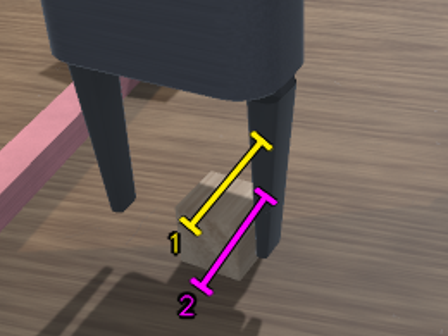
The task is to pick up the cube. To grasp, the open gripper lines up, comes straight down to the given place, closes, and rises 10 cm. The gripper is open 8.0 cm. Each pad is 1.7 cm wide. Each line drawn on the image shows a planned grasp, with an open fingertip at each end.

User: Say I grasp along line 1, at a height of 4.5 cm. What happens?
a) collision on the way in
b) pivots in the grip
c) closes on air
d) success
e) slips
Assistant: c
